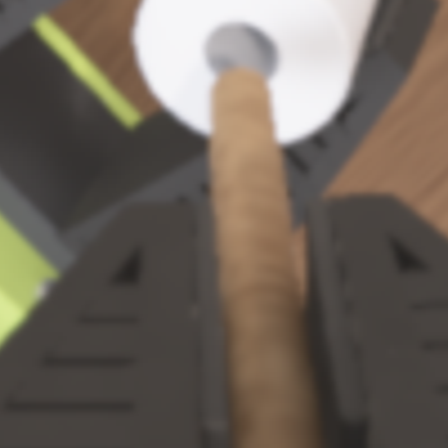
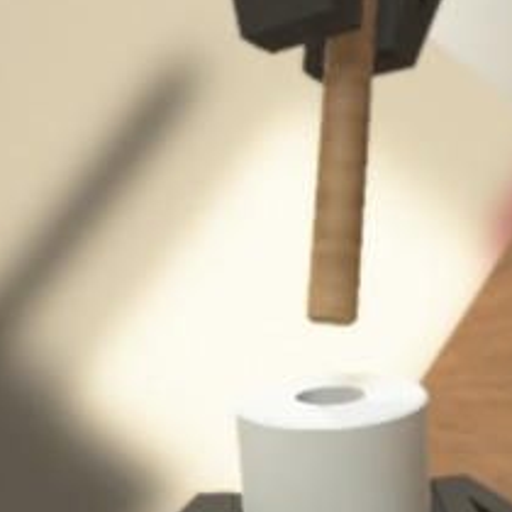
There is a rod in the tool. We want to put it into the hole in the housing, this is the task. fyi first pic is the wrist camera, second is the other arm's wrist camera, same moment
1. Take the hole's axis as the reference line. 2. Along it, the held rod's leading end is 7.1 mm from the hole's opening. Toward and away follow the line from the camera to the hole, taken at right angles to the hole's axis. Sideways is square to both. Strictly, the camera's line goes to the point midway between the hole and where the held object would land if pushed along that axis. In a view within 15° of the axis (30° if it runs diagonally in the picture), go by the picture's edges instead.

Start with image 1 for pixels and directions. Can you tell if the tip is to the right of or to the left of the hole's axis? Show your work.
Tip at (240, 93), hole at (241, 55)
Gap along the axis ≈ 7.1 mm
Pushed straight in, it lands at (258, 51)
Its miss has a component of 14.2 px to the right
Scale that way ≈ 11.27 px/mm
Offset = 14.2 / 11.27 = 1.3 mm
So: right
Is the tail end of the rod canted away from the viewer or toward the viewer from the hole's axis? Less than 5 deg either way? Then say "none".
toward
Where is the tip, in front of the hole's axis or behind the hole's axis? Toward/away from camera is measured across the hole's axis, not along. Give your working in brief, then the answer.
Image 1: tip at (240, 93), hole at (241, 55)
Image 2: tip at (331, 324), hole at (330, 395)
Let g be the gap along the axis, d the offset away from image 1's camera, and s the offset to the right in image 1
s ≈ 1.3 mm
In image 1 it looks 2.9 mm out along the axis: 0.56 g + 0.83 d - 0.01 s = 2.9
In image 2 it looks 7.3 mm out along the axis: 0.96 g - 0.23 d + 0.13 s = 7.3
Solving: g = 7.1 mm, d = -1.3 mm
So: in front
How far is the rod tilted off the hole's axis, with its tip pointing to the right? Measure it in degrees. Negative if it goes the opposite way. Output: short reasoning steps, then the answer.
Tip at (240, 93)
30 mm back along its center line: (261, 309)
If it were straight, that would be at (134, 325)
The difference has a component of 106.7 px to the right
At about 15.27 px/mm, that's 106.7 / 15.27 = 7.0 mm
Its tail end leans asin(7.0 / 30) = 13° that way, so its tip points to the left
So: -13
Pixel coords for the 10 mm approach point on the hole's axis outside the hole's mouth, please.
(213, 115)
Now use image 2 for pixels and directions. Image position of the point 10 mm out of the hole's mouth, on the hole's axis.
(325, 298)
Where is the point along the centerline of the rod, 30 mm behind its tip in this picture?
(349, 55)
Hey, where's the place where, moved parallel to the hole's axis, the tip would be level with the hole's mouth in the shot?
(334, 390)
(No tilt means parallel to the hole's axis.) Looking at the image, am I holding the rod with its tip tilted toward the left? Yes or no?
Yes
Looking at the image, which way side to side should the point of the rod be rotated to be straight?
Right
